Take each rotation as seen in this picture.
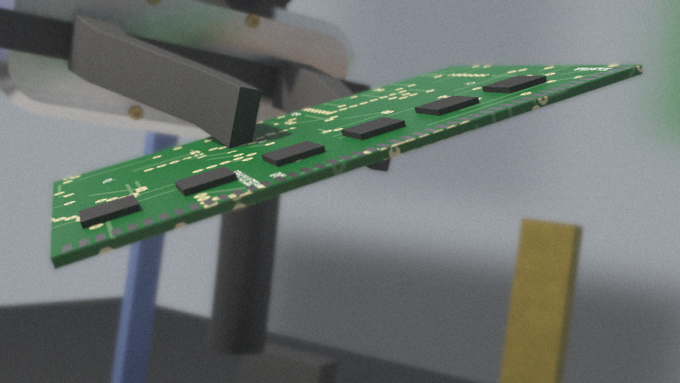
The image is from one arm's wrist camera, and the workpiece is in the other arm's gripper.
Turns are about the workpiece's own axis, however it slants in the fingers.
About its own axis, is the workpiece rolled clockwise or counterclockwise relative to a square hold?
Counterclockwise
